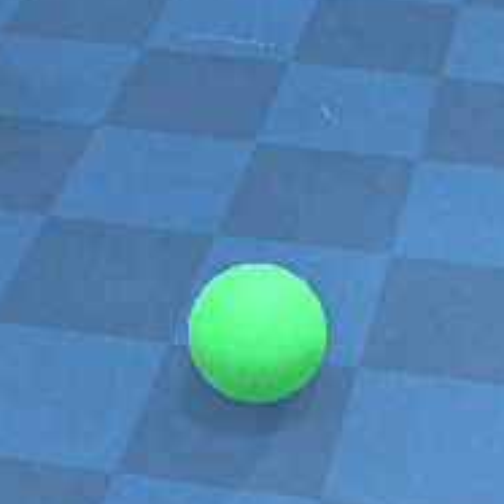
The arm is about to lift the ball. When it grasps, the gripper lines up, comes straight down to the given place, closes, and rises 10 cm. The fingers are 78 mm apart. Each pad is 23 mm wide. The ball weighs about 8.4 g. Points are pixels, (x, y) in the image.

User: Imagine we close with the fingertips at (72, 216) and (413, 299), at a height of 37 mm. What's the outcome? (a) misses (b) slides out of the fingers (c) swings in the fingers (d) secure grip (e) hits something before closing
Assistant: a
